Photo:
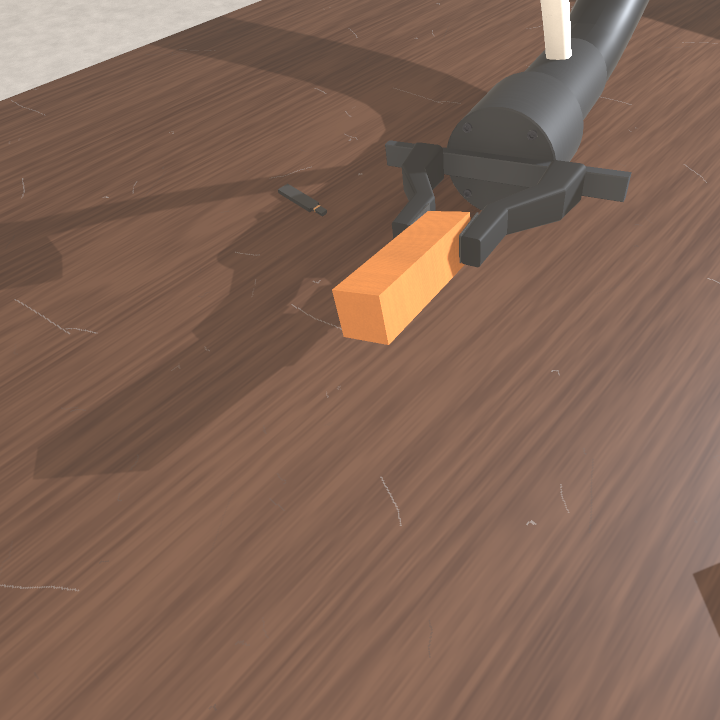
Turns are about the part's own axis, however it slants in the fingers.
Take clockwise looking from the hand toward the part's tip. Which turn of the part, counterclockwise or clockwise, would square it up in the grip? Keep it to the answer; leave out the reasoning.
Counterclockwise
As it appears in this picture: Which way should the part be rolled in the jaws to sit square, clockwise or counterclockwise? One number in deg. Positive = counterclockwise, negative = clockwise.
-9
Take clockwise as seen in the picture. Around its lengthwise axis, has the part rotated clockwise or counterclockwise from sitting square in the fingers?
Counterclockwise
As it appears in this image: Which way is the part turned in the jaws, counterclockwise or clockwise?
Counterclockwise
